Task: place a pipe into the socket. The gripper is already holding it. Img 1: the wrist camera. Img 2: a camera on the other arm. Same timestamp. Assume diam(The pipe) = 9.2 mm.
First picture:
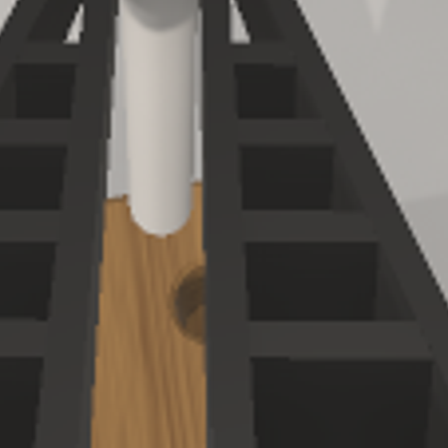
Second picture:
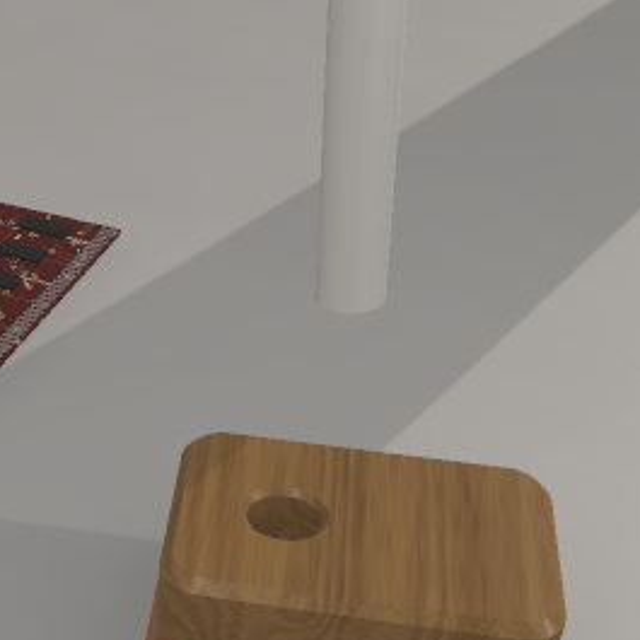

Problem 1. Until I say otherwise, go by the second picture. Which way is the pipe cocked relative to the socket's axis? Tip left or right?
Right
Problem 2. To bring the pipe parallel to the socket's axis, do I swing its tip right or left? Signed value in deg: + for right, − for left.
-6
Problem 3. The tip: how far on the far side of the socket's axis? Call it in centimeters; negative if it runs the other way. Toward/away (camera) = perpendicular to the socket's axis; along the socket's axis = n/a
0.00
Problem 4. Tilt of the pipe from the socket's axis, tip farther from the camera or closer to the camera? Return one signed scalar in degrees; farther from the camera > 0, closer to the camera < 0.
-1
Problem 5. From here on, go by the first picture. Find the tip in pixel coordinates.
(161, 201)
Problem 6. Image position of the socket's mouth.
(209, 299)
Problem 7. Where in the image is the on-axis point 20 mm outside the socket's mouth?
(198, 247)
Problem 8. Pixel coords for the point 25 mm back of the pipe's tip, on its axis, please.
(160, 119)
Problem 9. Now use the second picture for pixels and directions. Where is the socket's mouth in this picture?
(285, 513)
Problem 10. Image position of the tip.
(350, 297)
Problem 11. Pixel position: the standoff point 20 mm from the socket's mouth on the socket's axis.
(303, 400)
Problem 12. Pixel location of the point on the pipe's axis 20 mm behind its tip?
(358, 153)
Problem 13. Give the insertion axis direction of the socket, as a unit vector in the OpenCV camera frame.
[-0.03, 0.77, 0.64]
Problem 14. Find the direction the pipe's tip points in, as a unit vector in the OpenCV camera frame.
[0.07, 0.79, 0.61]
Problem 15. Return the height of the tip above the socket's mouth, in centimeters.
3.70
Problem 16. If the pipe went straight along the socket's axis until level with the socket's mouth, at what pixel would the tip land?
(312, 517)
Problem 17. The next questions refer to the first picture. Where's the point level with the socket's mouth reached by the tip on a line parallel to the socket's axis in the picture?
(184, 302)
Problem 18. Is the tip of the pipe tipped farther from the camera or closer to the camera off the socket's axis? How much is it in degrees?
2° farther
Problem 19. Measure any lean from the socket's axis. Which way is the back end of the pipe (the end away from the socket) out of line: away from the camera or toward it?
Toward it
